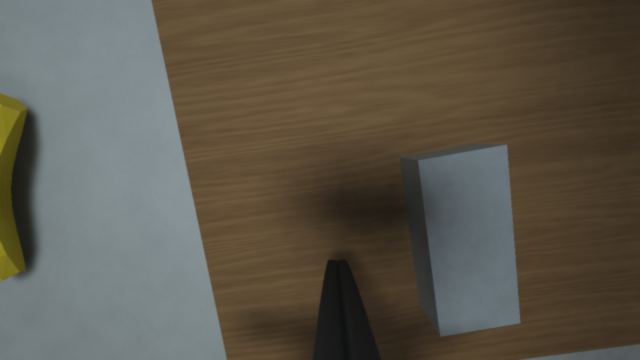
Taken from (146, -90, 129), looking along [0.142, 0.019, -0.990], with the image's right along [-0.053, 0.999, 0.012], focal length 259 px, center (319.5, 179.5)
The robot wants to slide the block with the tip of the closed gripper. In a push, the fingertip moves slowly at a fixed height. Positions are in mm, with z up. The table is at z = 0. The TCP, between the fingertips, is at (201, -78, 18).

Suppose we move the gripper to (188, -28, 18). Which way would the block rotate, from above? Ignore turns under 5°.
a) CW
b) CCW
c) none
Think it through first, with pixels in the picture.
The push goes from (336, 264) to (449, 243).
In the picture, it goes mostly right.
The center of mass is at (456, 235). Projected to the push's height, it's at (464, 240).
The push's line passes through the center of mass.
Pushing right, through the center of mass, slides it with almost no turn.
Answer: c

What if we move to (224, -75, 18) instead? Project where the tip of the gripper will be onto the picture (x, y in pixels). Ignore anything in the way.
(341, 312)

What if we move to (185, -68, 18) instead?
(362, 232)
